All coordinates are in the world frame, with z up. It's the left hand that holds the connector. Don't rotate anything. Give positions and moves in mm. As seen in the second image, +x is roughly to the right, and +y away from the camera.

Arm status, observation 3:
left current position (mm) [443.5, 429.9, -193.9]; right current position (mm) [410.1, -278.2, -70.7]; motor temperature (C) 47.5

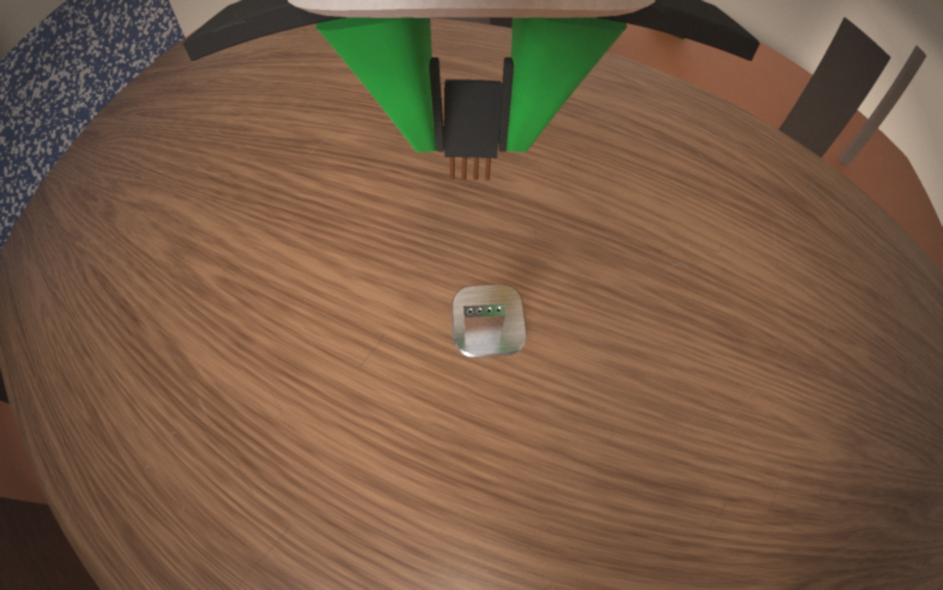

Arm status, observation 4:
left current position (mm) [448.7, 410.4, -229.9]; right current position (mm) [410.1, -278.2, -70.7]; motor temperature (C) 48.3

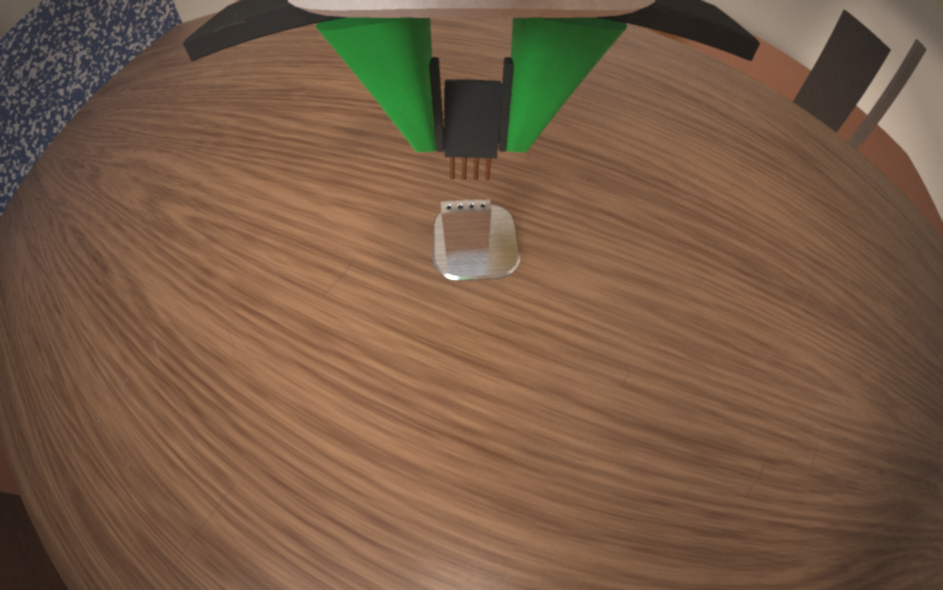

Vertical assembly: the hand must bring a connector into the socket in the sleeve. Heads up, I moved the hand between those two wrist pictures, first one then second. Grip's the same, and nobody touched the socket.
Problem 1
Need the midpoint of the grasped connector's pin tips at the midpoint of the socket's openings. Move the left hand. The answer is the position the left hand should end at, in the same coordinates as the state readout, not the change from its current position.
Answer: [447.2, 405.7, -236.9]

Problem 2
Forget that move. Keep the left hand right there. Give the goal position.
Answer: [448.7, 410.4, -229.9]
